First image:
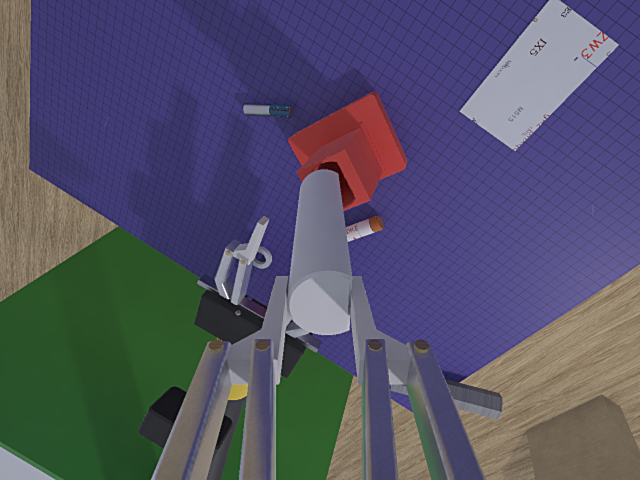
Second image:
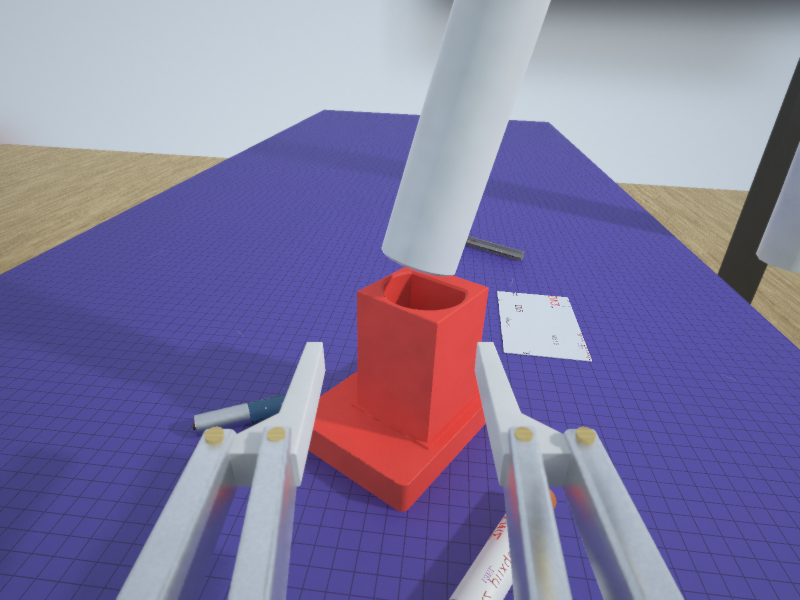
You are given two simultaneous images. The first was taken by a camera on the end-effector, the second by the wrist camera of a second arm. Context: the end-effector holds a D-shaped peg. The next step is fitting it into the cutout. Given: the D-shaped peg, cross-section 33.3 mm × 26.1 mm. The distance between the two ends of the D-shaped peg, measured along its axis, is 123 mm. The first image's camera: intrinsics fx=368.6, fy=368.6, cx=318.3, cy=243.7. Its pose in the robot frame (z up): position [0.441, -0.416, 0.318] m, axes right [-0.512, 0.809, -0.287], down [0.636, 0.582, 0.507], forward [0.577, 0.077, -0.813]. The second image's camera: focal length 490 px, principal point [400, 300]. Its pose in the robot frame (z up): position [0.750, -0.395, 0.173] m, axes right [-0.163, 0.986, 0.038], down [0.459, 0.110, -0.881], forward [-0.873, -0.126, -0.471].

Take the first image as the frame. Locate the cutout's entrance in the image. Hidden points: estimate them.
[332, 186]
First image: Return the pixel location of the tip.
[323, 192]
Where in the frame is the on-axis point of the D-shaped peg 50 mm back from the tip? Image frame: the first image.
[324, 224]
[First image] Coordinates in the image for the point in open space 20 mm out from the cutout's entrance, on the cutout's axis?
[325, 197]
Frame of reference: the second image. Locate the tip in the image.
[419, 261]
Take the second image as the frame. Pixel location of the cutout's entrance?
[424, 288]
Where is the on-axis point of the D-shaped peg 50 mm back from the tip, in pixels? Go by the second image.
[458, 140]
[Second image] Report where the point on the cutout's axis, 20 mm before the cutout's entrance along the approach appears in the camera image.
[427, 245]
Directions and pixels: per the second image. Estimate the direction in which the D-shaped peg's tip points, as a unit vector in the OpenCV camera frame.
[-0.29, 0.90, 0.32]
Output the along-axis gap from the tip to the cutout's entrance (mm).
12.9 mm
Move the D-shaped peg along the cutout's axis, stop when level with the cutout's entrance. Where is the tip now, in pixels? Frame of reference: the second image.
[417, 289]
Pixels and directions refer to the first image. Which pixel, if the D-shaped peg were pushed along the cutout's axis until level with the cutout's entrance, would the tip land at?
[328, 185]
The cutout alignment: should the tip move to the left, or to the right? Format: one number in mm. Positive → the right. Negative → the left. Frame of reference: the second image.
2.9
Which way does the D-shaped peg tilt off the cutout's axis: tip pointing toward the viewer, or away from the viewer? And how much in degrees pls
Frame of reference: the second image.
toward, 10 deg
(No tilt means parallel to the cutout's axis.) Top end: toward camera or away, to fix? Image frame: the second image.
toward
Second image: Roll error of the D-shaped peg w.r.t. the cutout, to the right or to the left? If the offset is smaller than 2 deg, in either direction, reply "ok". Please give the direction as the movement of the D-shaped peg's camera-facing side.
left
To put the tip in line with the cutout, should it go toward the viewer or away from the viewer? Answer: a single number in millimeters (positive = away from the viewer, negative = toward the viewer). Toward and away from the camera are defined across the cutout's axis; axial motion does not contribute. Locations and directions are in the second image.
1.0
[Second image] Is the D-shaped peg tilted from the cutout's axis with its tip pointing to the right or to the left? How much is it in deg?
left, 14 deg
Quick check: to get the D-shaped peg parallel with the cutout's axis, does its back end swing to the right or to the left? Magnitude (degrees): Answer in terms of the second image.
left, 14 deg
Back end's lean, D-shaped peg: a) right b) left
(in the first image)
a
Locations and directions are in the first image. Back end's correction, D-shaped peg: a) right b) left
b
